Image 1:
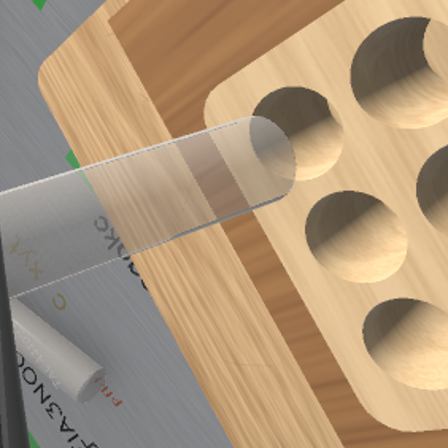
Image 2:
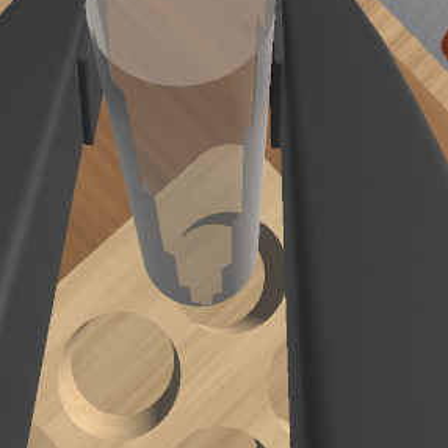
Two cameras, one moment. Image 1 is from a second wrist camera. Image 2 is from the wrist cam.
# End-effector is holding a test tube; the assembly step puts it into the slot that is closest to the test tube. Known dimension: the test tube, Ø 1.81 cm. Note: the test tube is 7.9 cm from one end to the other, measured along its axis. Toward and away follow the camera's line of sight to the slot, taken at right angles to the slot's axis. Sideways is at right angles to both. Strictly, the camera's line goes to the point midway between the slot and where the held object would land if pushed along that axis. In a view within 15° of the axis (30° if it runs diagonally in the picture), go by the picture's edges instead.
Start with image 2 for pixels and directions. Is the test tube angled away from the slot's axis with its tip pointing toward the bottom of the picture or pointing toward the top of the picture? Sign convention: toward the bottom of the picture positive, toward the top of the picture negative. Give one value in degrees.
+15
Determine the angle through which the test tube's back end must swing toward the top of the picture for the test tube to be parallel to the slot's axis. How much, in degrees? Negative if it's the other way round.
-15
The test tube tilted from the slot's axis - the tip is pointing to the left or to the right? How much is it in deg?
right, 4 degrees
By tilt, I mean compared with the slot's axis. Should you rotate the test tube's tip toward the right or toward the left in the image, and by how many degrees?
Toward the left, 4°
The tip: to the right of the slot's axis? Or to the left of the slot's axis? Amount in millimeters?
left, 4.9 mm
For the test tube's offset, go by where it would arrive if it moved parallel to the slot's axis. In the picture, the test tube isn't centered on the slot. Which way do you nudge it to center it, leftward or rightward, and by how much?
Rightward, 4.9 mm
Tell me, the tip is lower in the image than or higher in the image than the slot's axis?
higher
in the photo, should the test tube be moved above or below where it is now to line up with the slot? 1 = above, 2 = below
2
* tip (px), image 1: [263, 158]
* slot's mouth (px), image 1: [294, 134]
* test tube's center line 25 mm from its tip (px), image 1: [164, 191]
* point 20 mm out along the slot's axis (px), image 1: [241, 161]
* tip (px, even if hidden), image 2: [200, 250]
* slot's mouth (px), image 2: [229, 272]
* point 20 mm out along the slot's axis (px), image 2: [239, 270]
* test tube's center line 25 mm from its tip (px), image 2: [195, 196]
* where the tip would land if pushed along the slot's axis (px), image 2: [198, 251]
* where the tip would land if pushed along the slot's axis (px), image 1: [274, 152]
